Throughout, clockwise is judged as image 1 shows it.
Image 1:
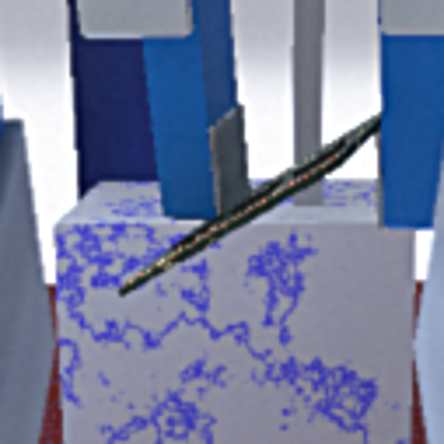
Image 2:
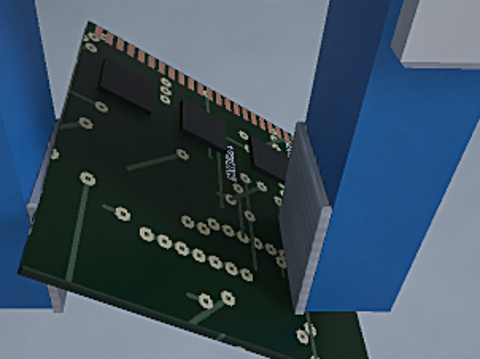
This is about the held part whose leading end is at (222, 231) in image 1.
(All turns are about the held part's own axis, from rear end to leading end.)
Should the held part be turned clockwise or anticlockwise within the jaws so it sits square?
Clockwise

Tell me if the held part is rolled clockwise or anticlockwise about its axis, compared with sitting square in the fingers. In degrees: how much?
Anticlockwise, 31 degrees
